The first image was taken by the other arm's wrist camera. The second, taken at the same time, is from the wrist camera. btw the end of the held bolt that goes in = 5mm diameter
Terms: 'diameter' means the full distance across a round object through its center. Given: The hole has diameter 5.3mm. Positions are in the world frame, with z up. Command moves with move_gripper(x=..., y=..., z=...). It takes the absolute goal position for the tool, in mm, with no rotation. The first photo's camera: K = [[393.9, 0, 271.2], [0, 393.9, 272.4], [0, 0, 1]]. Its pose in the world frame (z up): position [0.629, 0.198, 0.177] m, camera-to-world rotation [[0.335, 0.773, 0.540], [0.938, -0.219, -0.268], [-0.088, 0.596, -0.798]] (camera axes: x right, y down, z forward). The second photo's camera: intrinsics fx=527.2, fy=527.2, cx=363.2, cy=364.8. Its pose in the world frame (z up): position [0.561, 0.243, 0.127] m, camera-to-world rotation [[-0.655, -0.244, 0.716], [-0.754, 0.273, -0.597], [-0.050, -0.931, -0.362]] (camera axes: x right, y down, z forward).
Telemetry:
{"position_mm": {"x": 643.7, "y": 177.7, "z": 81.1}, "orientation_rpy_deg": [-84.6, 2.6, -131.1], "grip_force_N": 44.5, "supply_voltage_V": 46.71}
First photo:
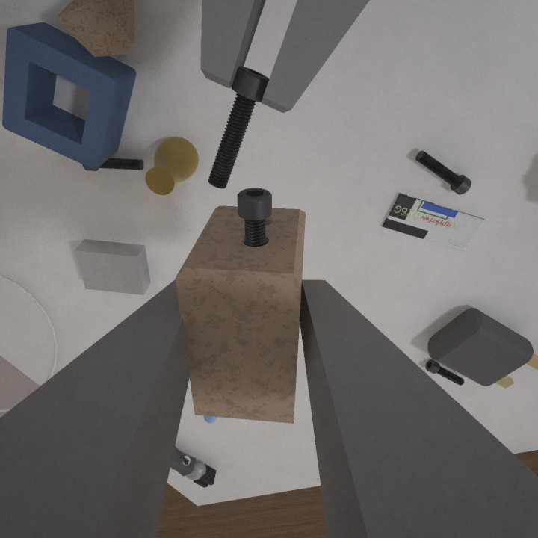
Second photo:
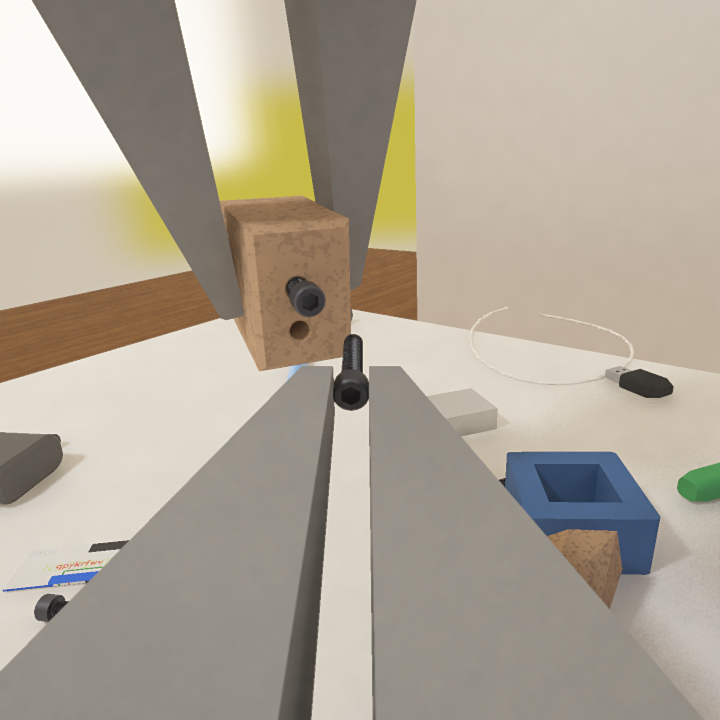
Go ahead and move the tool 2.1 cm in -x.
move_gripper(x=622.7, y=177.7, z=81.1)
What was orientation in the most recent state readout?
[-84.6, 2.6, -131.1]
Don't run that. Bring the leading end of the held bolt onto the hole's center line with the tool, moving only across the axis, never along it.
move_gripper(x=647.4, y=188.6, z=82.8)
